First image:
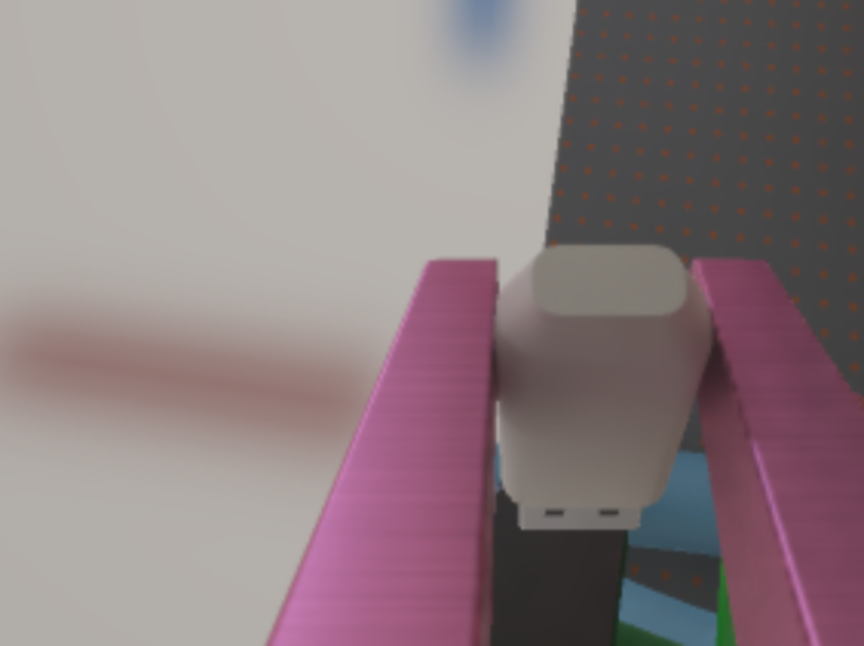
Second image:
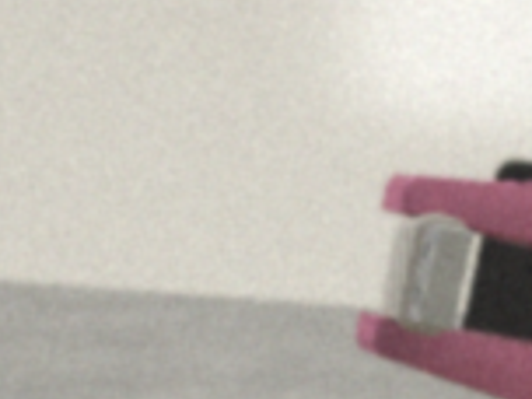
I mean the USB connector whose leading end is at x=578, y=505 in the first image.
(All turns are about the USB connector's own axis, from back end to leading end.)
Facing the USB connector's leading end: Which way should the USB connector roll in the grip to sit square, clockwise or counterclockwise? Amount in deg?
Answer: 0.1 deg counterclockwise
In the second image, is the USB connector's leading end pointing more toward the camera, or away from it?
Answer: toward
